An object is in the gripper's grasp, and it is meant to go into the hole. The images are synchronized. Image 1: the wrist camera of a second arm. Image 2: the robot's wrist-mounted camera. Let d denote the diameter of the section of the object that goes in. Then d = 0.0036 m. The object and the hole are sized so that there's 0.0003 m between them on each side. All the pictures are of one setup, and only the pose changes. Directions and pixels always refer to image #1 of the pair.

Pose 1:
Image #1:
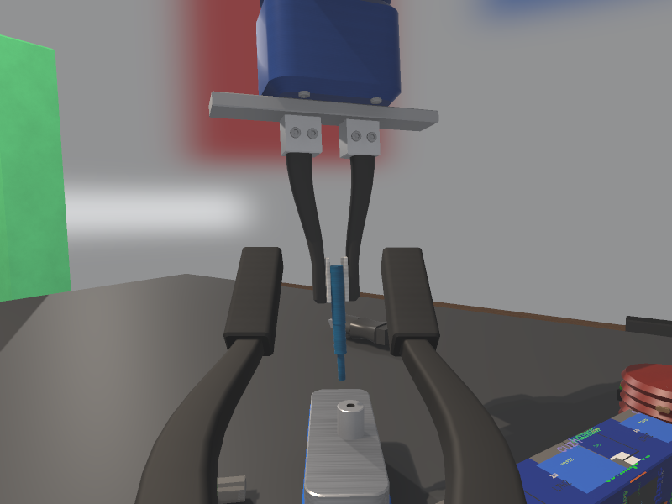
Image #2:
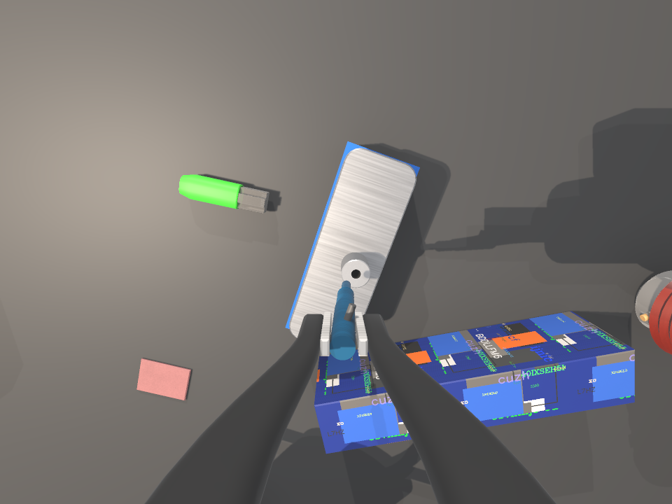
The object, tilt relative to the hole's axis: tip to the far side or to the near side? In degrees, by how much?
1° to the near side
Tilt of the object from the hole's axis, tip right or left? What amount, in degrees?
3° right
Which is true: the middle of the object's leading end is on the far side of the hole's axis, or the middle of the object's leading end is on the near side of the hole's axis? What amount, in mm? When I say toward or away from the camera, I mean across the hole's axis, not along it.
1.8 mm to the near side
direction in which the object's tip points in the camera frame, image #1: [0.05, 1.00, 0.08]
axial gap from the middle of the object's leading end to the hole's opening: 14.0 mm

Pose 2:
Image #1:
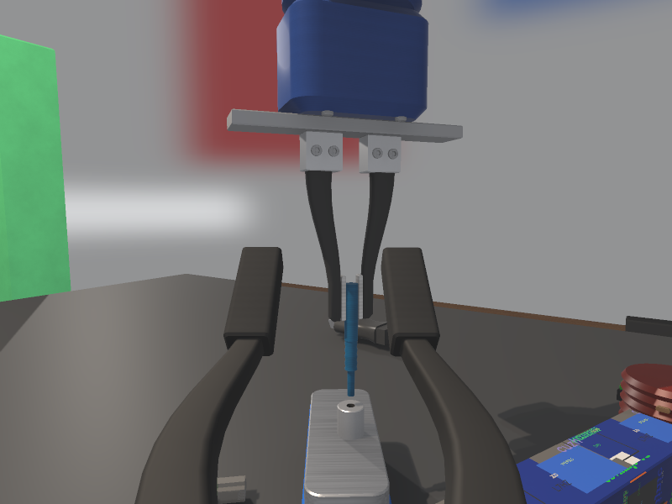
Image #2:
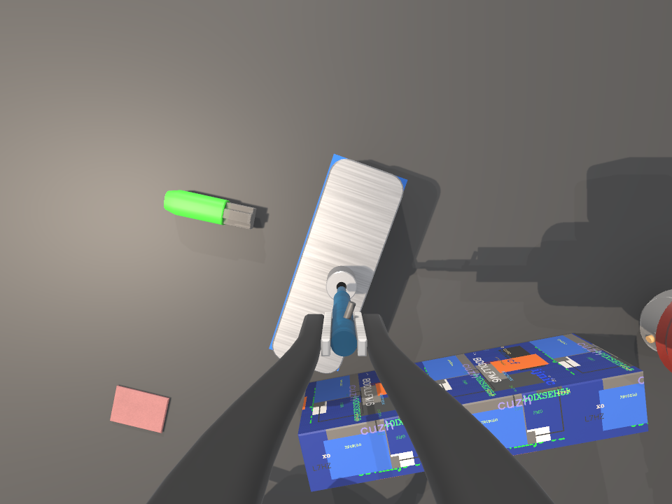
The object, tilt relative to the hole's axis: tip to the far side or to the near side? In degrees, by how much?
0°
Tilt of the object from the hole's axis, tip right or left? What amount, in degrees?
0°
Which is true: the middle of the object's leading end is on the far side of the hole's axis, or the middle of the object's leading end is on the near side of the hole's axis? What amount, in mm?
0.2 mm to the near side
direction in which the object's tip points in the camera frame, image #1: [0.00, 0.99, 0.10]
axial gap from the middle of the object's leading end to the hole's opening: 5.4 mm
